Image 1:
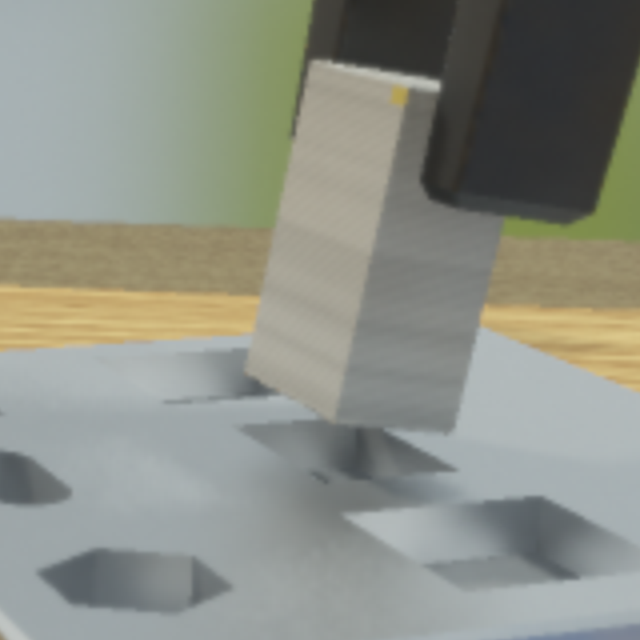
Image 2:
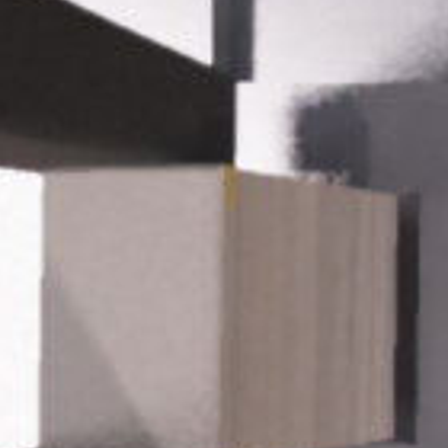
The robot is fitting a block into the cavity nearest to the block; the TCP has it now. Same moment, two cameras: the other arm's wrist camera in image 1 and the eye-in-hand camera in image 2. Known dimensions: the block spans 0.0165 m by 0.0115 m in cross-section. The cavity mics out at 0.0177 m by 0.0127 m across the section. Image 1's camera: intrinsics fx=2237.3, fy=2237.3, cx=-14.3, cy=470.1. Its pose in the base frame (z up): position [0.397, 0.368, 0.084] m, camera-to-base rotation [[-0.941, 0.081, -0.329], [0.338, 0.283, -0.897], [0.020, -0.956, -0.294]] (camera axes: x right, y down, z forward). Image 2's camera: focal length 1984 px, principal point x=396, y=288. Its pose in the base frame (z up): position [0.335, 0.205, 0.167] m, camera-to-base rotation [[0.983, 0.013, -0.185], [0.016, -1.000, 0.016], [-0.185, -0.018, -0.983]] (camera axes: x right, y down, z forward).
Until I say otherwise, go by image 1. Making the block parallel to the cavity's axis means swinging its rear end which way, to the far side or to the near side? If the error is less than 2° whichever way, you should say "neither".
Near side

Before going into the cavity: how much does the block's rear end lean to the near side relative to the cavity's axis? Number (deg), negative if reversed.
-5

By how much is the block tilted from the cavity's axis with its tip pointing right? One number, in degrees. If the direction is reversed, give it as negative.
-8

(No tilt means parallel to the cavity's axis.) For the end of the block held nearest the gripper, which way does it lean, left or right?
right

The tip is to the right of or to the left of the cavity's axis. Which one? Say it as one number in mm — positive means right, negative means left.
0
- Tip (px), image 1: x=345, y=405
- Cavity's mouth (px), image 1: x=342, y=447
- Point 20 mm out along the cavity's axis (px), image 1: x=358, y=218
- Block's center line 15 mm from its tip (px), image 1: x=384, y=233
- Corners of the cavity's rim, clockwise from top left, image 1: x=231, y=426, x=357, y=415, x=460, y=470, x=325, y=483
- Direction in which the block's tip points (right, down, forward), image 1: [-0.18, 0.96, 0.23]
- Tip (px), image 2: x=318, y=316
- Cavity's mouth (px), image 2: x=330, y=317
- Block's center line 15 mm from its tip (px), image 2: x=224, y=314
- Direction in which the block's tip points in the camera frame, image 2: [0.35, 0.02, 0.94]
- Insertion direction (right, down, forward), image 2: [0.19, 0.02, 0.98]
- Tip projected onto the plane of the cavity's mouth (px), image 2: x=330, y=316
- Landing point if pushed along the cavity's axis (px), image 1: x=342, y=447
